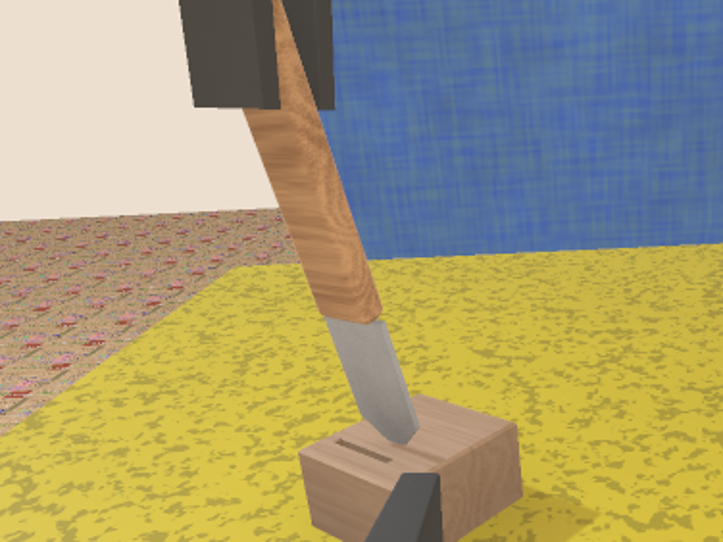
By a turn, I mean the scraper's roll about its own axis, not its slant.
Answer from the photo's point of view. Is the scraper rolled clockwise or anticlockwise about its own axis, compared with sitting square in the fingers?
Clockwise
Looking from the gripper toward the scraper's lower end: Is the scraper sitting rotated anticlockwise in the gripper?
No
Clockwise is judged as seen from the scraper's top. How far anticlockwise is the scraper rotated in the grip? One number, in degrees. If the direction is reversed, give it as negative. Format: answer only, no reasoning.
-21
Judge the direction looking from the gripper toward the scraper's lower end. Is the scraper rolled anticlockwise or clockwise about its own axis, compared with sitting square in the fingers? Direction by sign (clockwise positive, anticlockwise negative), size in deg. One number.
+21
